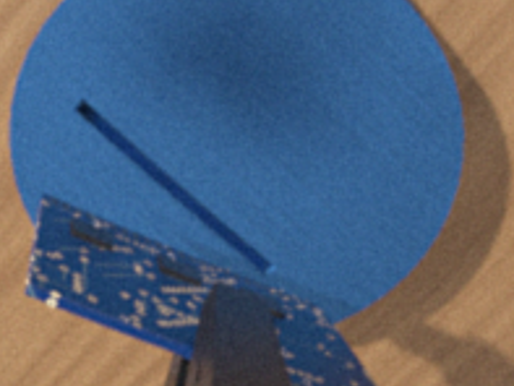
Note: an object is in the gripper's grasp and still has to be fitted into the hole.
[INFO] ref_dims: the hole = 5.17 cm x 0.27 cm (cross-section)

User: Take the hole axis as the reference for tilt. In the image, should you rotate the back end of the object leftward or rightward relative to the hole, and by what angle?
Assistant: Leftward, 9°
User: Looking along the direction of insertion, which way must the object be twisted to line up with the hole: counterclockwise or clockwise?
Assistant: clockwise
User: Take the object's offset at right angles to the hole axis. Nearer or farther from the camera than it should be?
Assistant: nearer
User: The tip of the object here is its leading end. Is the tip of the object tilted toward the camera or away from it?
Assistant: away
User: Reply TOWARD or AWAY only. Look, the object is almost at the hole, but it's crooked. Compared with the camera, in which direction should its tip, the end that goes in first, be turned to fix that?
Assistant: TOWARD
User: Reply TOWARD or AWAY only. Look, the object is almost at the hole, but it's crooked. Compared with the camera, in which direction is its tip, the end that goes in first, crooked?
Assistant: AWAY
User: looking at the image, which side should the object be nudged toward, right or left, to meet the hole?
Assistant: left
